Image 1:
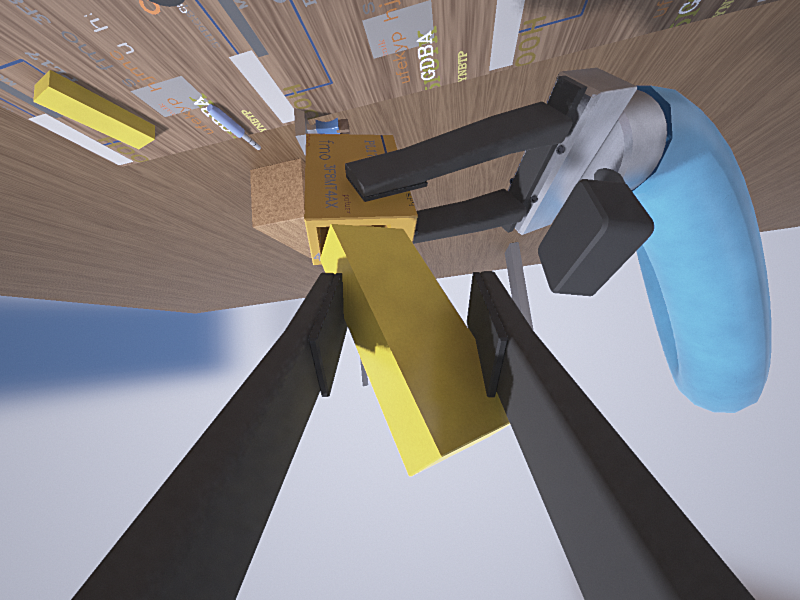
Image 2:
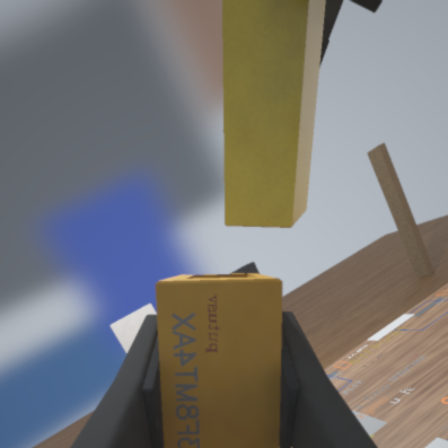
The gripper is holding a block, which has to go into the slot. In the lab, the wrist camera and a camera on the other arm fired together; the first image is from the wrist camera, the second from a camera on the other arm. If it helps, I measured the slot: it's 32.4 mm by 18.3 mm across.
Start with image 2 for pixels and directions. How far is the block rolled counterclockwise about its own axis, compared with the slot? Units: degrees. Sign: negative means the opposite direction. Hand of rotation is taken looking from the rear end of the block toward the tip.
-19.3
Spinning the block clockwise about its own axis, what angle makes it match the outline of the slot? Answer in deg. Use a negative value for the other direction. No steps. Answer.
-19.3
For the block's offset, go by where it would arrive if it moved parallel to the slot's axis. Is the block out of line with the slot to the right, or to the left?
right
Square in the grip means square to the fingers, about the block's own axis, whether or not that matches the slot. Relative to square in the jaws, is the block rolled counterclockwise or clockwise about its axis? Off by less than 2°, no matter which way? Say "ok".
clockwise
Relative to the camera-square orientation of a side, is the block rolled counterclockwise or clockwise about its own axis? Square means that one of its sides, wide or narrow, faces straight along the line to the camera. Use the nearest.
clockwise
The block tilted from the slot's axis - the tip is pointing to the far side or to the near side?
far side
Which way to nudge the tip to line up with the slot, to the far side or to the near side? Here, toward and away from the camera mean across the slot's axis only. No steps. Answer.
far side
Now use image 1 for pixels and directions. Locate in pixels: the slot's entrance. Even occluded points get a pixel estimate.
(354, 241)
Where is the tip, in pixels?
(362, 243)
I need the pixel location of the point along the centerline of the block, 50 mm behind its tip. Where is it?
(419, 350)
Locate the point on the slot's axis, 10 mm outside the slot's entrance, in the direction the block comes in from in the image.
(356, 257)
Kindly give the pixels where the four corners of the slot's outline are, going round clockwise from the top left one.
(316, 227), (391, 224), (388, 253), (320, 257)
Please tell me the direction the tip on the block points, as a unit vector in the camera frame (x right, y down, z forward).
[-0.42, -0.76, 0.50]
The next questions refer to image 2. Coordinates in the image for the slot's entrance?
(221, 275)
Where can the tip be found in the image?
(269, 218)
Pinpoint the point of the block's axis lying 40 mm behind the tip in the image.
(278, 36)
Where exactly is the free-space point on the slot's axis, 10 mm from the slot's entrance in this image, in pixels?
(220, 241)
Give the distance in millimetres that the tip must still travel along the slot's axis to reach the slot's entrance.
16 mm
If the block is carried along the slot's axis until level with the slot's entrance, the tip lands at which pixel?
(269, 275)
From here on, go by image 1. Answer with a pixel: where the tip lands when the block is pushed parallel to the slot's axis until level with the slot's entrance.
(358, 216)
